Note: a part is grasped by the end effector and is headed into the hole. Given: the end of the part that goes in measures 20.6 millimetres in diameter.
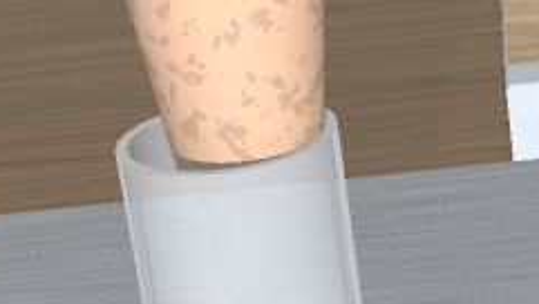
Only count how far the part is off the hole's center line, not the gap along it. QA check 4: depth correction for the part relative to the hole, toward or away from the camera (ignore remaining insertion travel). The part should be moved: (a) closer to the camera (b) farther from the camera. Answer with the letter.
b
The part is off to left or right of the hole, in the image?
Right
